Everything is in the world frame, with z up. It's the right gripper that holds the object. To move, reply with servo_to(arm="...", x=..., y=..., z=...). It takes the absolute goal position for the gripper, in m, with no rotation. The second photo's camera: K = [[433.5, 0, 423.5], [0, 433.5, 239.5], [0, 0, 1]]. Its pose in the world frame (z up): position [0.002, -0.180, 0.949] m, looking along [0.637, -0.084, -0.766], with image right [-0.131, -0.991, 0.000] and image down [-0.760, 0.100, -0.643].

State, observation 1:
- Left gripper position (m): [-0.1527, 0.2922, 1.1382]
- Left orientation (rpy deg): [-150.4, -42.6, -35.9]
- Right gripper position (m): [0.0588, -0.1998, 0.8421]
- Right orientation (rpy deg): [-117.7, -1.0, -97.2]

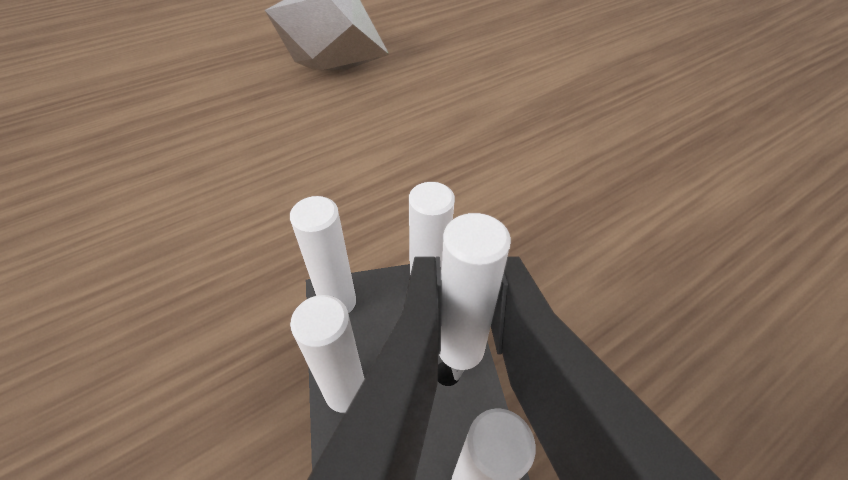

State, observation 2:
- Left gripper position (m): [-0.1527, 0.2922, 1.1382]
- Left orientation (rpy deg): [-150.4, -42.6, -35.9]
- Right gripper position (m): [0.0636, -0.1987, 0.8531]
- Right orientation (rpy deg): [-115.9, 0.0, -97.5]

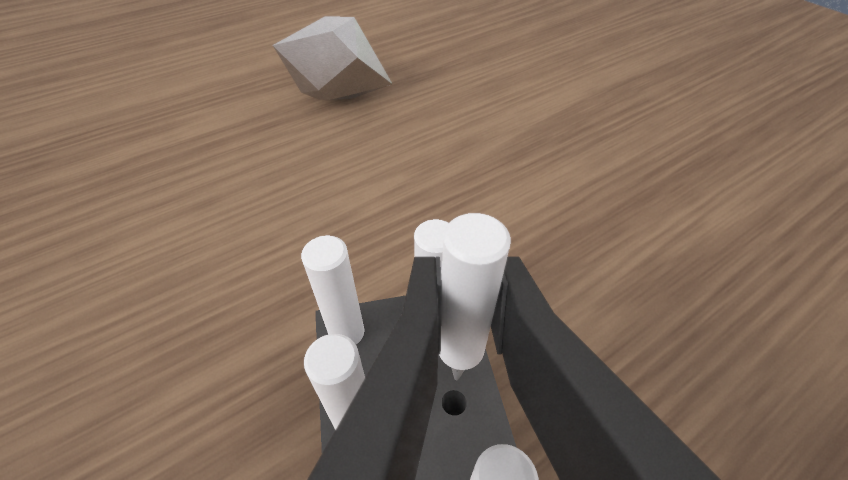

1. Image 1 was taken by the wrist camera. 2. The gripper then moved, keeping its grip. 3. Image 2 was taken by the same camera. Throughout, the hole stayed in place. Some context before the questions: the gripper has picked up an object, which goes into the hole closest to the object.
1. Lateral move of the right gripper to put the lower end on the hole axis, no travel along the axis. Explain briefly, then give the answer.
Now at [0.0636, -0.1987, 0.8531]
Move by [-0.0032, 0.0007, 0.0000]
x: 0.0636 - 0.0032 = 0.0604
y: -0.1987 + 0.0007 = -0.1980
z: 0.8531 + 0.0000 = 0.8531
=> servo_to(arm="right", x=0.0604, y=-0.1980, z=0.8531)
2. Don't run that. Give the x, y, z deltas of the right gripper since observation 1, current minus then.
[0.0048, 0.0011, 0.0110]
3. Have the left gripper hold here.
servo_to(arm="left", x=-0.1527, y=0.2922, z=1.1382)
